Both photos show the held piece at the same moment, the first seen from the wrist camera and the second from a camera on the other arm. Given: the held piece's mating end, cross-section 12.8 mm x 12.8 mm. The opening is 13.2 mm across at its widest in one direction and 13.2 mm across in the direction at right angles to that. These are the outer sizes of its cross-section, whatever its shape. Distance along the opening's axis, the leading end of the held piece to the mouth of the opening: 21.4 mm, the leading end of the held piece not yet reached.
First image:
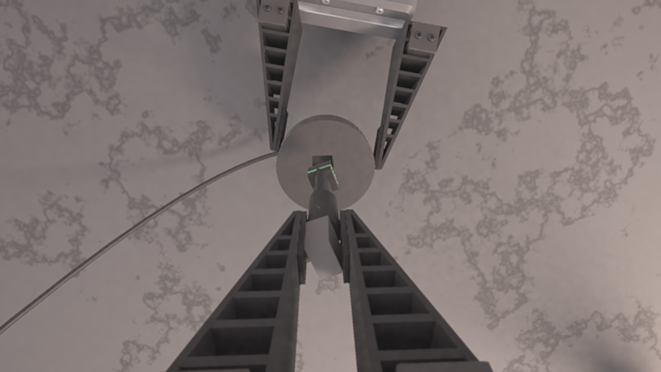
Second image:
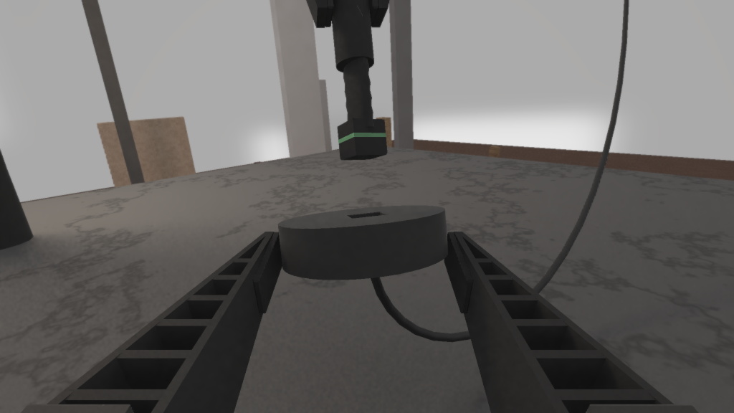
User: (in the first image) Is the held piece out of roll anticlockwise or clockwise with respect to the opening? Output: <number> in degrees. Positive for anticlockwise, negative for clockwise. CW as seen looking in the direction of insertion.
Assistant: 18
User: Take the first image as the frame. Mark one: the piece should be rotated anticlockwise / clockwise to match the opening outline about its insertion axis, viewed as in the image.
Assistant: clockwise
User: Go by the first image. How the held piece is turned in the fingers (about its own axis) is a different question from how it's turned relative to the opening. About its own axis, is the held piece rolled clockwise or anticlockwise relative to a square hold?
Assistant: Anticlockwise
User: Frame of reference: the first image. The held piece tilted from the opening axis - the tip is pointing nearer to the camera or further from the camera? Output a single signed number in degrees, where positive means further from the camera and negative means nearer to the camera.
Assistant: -3
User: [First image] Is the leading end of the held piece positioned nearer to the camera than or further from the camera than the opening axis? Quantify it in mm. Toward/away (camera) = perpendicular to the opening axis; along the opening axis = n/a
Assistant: 3.3 mm nearer
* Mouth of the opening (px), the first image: (322, 165)
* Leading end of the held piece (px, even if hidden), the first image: (323, 173)
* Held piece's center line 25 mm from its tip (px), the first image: (323, 194)
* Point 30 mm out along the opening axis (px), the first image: (323, 184)
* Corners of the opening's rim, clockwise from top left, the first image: (311, 156), (332, 155), (333, 174), (313, 175)
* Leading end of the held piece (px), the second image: (363, 157)
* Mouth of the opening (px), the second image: (367, 214)
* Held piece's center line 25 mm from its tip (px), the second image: (357, 88)
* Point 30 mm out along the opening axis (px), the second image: (360, 135)
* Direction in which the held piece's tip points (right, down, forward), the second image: [0.09, 1.00, 0.02]
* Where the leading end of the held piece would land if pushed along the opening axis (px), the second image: (368, 215)
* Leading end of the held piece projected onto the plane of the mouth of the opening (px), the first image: (322, 160)
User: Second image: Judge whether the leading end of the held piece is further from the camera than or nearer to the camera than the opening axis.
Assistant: Nearer
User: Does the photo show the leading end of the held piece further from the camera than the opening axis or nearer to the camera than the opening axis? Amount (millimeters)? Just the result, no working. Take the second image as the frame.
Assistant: 3.2 mm nearer
